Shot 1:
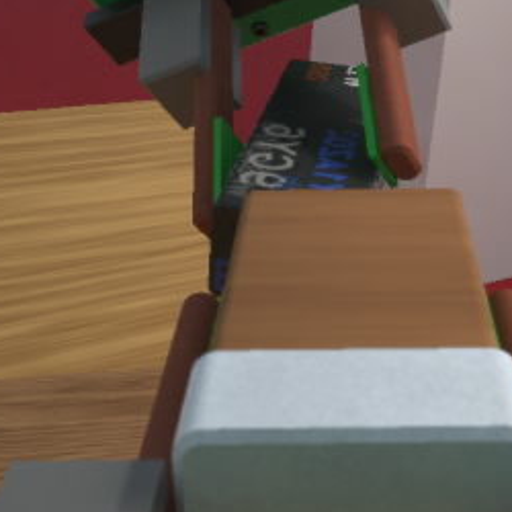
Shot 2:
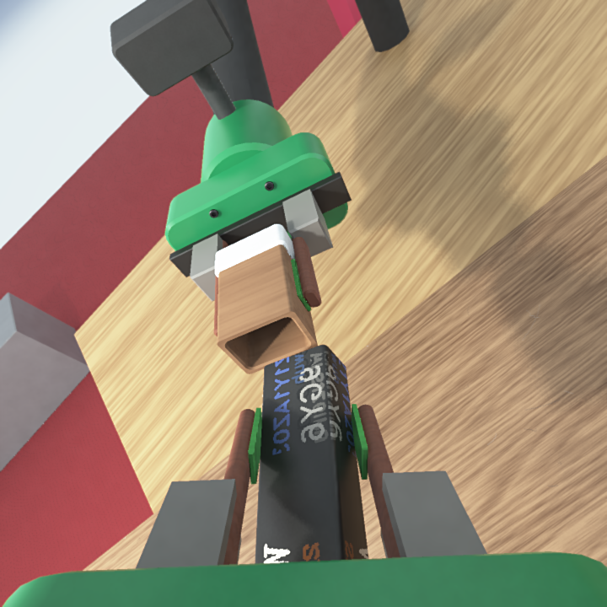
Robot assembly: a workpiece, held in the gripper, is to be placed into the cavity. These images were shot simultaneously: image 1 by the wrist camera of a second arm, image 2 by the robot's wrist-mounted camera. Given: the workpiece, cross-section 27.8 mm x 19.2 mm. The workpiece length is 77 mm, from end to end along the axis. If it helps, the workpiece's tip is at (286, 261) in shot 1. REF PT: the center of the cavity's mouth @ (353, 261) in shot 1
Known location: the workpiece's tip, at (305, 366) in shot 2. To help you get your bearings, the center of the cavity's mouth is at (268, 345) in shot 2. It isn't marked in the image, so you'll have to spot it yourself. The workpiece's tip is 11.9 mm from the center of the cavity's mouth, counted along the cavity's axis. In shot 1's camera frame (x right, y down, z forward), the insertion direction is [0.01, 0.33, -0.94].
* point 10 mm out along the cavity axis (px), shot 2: (270, 364)
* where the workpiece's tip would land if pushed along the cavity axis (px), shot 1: (282, 298)
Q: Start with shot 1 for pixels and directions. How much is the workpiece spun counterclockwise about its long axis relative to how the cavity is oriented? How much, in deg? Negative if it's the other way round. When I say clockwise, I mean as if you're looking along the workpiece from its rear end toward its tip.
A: 6
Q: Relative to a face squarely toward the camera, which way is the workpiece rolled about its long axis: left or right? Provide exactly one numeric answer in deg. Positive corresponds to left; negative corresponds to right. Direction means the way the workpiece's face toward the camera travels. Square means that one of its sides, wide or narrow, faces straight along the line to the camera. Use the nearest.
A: 12
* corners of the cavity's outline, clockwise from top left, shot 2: (224, 344), (289, 316), (311, 345), (250, 370)
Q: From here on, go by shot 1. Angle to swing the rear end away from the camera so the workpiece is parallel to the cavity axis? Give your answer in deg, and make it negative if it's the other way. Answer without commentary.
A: 1
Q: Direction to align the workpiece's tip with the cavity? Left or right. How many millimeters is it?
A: 11.1 mm right
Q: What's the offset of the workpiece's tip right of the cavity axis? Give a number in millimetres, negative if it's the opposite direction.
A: -11.1
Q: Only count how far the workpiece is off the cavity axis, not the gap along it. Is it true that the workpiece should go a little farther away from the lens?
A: No
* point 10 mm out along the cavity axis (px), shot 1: (352, 231)
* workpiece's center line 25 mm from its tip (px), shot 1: (308, 196)
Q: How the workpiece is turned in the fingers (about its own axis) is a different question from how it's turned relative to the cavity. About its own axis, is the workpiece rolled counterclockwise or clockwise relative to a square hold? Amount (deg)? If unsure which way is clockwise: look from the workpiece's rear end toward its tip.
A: 29° counterclockwise
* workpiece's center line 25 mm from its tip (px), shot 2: (307, 426)
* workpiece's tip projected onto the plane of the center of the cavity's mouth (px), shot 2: (301, 343)
